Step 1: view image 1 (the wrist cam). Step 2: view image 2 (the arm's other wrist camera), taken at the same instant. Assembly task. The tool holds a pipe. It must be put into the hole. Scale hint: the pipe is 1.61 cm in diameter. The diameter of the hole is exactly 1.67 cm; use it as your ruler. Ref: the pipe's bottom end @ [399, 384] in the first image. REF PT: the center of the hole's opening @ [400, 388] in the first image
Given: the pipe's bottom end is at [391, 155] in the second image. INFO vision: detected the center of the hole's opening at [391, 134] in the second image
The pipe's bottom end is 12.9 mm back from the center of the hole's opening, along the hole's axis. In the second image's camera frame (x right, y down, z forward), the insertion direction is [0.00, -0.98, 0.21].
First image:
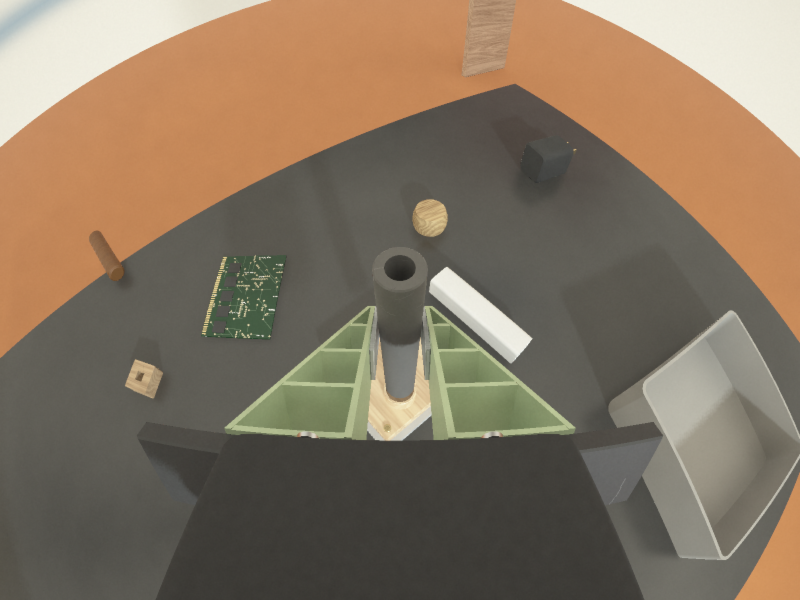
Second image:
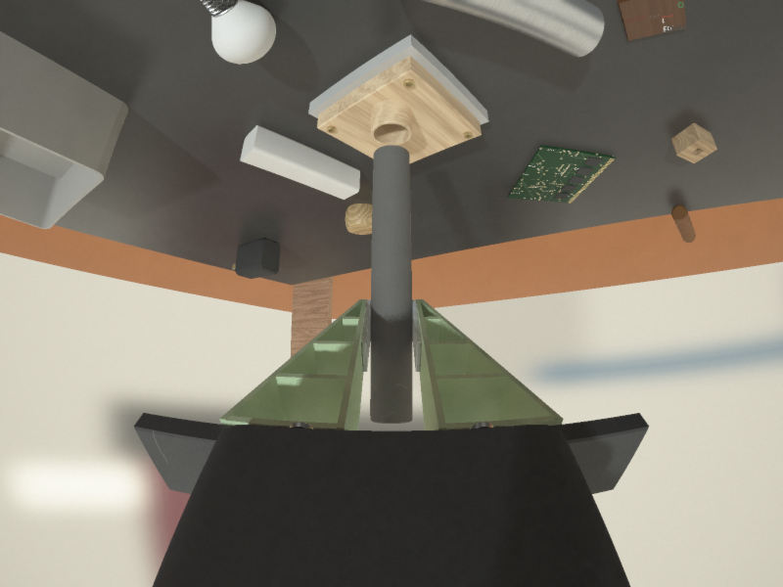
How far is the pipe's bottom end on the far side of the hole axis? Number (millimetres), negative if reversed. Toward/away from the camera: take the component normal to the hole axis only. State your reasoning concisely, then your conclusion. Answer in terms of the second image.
The second image: tip at [391, 155], hole at [391, 134]
The first image: tip at [399, 384], hole at [400, 388]
Let g be the gap along the axis, d the offset away from the second image's camera, and s the offset to the right in the second image
s ≈ 0.0 mm
In the second image it looks 9.5 mm out along the axis: 0.8 g + 0.6 d = 9.5
In the first image it looks 2.3 mm out along the axis: 0.28 g + 0.96 d = 2.3
Solving: g = 12.9 mm, d = -1.4 mm
Answer: -1.4
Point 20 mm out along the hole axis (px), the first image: [400, 378]
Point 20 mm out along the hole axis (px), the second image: [391, 169]
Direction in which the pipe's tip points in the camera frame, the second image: [0.00, -0.98, 0.21]
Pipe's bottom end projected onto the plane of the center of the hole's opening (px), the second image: [391, 132]
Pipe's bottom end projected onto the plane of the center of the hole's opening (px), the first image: [399, 390]
